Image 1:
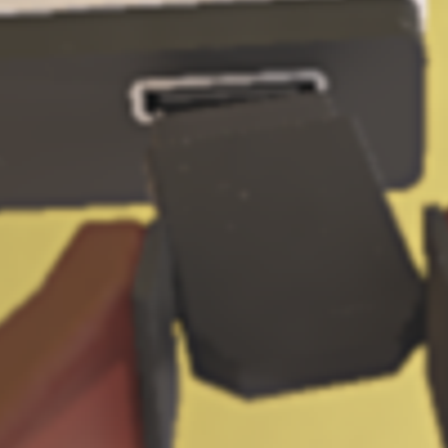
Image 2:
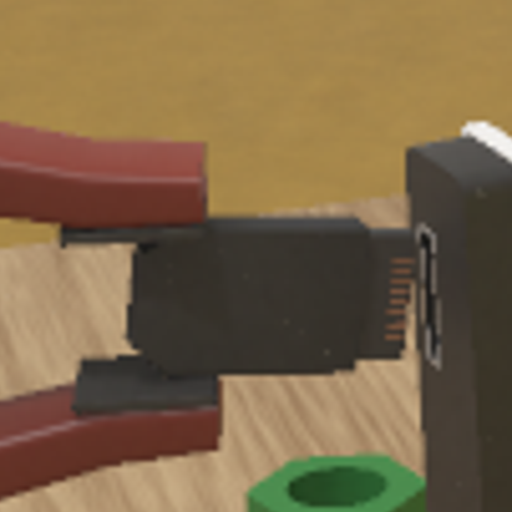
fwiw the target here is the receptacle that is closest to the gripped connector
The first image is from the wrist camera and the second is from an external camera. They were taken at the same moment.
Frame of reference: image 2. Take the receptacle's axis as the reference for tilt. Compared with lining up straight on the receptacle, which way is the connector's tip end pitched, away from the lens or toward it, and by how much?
Away from the lens, 2°
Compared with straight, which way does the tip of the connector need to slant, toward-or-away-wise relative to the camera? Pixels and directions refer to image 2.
Toward the camera
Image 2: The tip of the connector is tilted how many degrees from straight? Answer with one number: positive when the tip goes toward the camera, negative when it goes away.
-2°
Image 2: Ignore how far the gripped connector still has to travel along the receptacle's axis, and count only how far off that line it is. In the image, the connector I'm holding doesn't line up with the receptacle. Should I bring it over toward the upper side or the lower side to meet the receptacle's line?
lower
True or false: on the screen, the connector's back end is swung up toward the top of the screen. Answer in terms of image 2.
True
